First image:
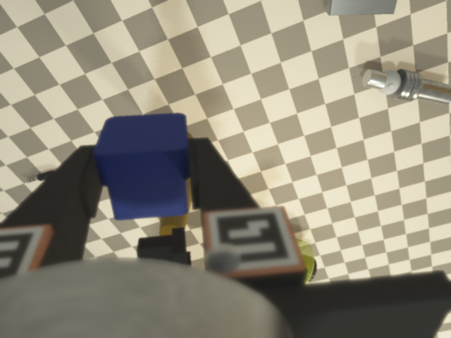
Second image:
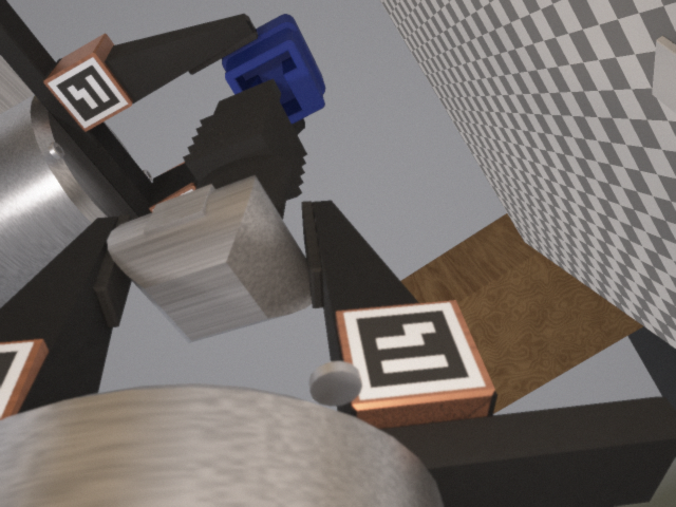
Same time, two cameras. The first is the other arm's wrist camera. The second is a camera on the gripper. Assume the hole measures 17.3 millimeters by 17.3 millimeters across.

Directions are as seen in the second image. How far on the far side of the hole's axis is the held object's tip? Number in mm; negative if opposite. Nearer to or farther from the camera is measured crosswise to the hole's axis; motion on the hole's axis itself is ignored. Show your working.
The second image: leading end at (261, 115), hole at (276, 91)
The first image: leading end at (161, 241), hole at (153, 197)
Let g be the gap along the axis, d the offset away from the second image's camera, and s the offset to the right in the second image
s ≈ -4.6 mm
In the second image it looks 5.9 mm out along the axis: 0.34 g + 0.94 d + 0.04 s = 5.9
In the first image it looks 15.2 mm out along the axis: 0.82 g + 0.18 d - 0.54 s = 15.2
Solving: g = 15.3 mm, d = 0.9 mm
Final answer: 0.9
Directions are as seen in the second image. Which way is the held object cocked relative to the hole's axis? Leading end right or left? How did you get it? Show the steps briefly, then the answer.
Leading end at (261, 115)
50 mm back along its center line: (228, 228)
If it were straight, that would be at (263, 212)
The difference has a component of 36.2 px left
At about 5.0 px/mm, that's 36.2 / 5.0 = 7.2 mm
Its back end leans asin(7.2 / 50) = 8° that way, so its leading end points right
Final answer: Right
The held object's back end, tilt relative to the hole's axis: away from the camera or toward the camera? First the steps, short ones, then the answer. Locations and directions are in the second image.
Leading end at (261, 115)
50 mm back along its center line: (228, 228)
If it were straight, that would be at (263, 212)
The difference has a component of 16.7 px away from the camera
At about 4.18 px/mm, that's 16.7 / 4.18 = 4.0 mm
Its back end leans asin(4.0 / 50) = 5° that way, so its leading end points toward the camera
Final answer: Away
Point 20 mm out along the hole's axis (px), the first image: (159, 242)
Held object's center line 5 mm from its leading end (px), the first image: (162, 253)
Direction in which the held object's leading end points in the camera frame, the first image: [-0.02, -0.92, -0.38]
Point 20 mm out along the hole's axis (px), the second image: (278, 118)
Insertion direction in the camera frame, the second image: [-0.12, -0.59, 0.80]
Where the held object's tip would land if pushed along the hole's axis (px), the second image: (260, 94)
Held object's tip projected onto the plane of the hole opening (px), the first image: (156, 205)
